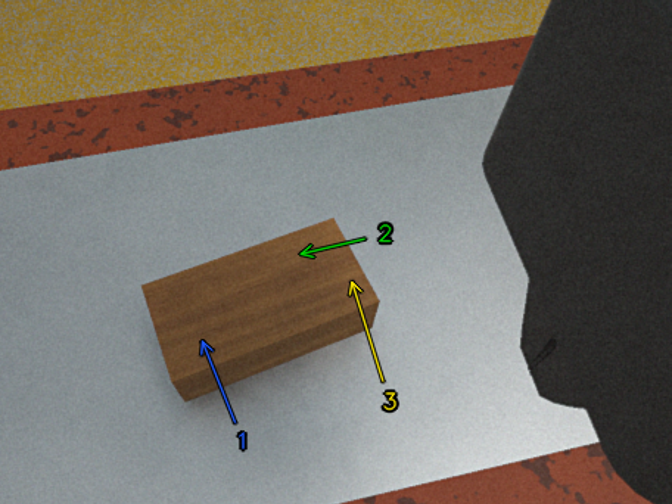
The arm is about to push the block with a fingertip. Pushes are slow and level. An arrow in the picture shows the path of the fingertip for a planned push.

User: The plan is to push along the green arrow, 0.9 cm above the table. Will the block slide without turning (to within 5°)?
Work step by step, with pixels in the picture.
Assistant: The push goes from (364, 238) to (301, 254).
In the picture, it goes mostly left.
The center of mass is at (261, 307). Projected to the push's height, it's at (262, 313).
The push's line passes above the center of mass.
Pushing left, above the center of mass, turns it counterclockwise.
Answer: No
